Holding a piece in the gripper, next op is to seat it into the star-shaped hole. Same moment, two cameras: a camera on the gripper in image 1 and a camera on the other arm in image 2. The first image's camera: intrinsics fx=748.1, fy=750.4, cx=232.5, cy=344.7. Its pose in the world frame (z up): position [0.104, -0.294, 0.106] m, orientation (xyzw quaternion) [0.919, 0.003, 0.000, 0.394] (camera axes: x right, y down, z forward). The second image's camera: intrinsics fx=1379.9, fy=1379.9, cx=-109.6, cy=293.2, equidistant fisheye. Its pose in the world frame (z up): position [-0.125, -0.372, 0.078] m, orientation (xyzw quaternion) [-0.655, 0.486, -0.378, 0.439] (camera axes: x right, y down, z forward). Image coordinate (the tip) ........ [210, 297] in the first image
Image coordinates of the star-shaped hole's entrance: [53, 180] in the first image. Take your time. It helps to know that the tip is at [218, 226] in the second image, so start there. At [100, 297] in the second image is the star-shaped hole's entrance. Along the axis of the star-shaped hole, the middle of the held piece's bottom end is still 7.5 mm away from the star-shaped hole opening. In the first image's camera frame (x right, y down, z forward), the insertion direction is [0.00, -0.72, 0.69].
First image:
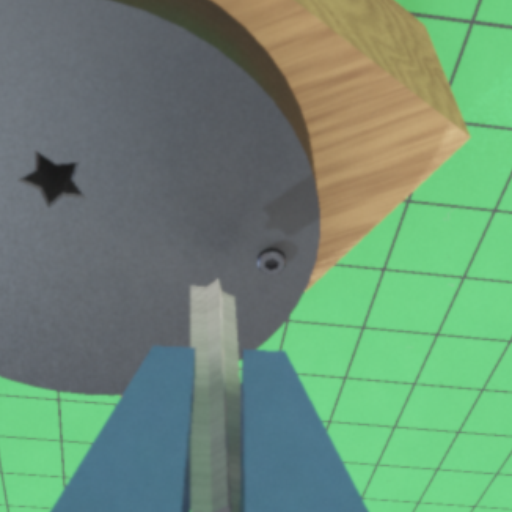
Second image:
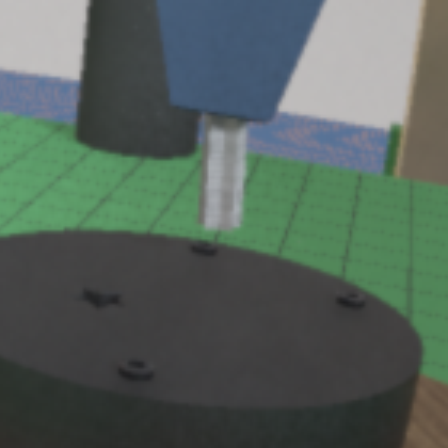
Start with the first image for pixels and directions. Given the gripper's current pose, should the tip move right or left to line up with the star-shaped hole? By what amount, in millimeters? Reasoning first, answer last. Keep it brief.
Tip at [210, 297], star-shaped hole at [53, 180]
Gap along the axis ≈ 7.5 mm
Pushed straight in, it lands at [211, 266]
Its miss has a component of 168.4 px right
Scale that way ≈ 6.32 px/mm
Offset = 168.4 / 6.32 = 26.6 mm
Answer: 26.6 mm left
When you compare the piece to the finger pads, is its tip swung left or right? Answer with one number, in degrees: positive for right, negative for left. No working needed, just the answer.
-3
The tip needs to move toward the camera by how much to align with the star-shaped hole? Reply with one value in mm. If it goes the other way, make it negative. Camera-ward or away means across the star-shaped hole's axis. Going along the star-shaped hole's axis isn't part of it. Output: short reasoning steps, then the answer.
The first image: tip at [210, 297], star-shaped hole at [53, 180]
The second image: tip at [218, 226], star-shaped hole at [100, 297]
Let g be the gap along the axis, d the offset away from the first image's camera, and s the offset to the right in the first image
s ≈ 26.6 mm
In the first image it looks 9.7 mm out along the axis: 0.59 g + 0.79 d - 0.15 s = 9.7
In the second image it looks 14.3 mm out along the axis: 0.95 g - 0.08 d + 0.31 s = 14.3
Solving: g = 7.4 mm, d = 11.8 mm
Answer: 11.8
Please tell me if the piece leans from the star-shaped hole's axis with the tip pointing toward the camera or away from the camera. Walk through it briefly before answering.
If it were straight, the piece would be seen about 43° from end-on
It's seen about 39° from end-on
Its tail end leans 43 - 39 = 4° toward the camera, so its tip points away from the camera
Answer: Away
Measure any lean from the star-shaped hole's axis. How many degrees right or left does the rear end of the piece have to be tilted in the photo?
2° left.
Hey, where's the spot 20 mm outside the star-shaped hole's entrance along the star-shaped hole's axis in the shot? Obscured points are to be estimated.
[28, 266]
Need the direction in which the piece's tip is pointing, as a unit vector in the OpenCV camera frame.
[-0.04, -0.67, 0.74]
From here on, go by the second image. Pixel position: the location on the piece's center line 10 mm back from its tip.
[222, 167]
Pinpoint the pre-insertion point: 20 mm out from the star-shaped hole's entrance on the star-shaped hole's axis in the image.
[115, 172]
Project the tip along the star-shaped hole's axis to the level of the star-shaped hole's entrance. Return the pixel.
[212, 269]
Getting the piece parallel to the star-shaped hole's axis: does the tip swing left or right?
Left
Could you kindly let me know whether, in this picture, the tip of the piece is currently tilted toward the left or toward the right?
The tip is tilted toward the right.
